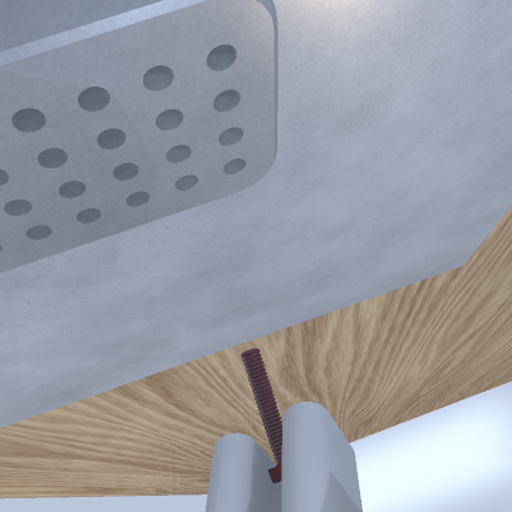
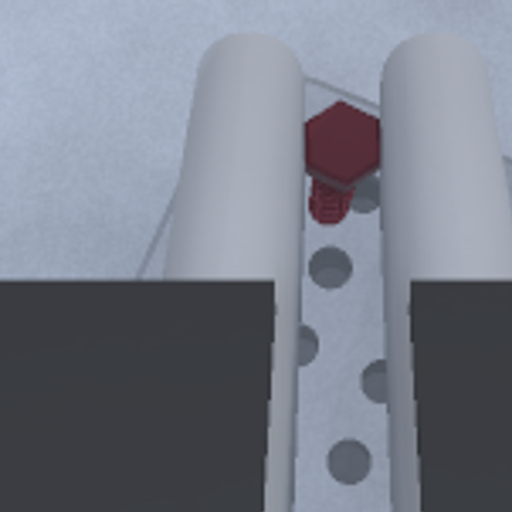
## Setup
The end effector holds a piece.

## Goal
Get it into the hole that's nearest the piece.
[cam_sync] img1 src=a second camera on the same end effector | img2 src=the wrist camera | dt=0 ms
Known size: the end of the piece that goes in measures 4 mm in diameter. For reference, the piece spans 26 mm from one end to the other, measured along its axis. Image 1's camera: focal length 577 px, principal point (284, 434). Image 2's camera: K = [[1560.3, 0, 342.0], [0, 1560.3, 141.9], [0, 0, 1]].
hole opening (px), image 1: (178, 154)
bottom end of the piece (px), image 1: (250, 351)
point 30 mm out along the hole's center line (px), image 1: (228, 285)
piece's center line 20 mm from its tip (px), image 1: (281, 450)
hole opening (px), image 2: (330, 267)
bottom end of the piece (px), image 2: (328, 206)
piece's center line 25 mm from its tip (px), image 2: (343, 143)
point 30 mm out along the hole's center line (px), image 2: (328, 220)
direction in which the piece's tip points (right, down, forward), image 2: [-0.06, 0.24, 0.97]
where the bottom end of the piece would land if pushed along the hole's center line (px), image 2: (331, 280)
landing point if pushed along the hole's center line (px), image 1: (174, 151)

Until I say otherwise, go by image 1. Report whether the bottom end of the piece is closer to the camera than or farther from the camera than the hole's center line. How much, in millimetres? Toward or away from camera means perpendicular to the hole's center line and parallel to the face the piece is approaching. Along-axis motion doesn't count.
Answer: closer, 1 mm

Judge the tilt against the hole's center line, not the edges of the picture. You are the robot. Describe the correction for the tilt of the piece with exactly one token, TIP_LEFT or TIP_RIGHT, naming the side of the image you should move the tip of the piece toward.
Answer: TIP_LEFT

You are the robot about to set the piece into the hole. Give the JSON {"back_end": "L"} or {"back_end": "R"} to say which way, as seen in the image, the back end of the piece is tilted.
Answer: {"back_end": "L"}

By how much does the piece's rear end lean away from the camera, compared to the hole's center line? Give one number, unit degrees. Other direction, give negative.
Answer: 1

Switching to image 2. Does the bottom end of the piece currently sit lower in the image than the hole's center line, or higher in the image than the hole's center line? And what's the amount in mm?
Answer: lower, 2 mm

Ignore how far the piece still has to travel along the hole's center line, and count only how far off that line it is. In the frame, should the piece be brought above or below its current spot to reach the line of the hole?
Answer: Above
